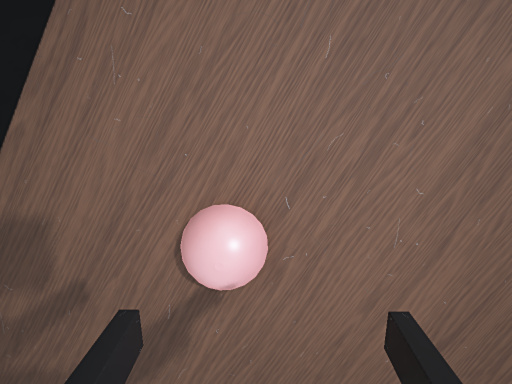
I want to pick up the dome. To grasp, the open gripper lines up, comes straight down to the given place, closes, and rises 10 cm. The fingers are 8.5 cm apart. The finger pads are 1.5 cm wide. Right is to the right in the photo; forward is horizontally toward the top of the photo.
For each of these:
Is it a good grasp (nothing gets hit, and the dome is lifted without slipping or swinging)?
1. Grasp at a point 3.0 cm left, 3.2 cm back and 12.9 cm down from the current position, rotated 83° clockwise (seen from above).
Yes
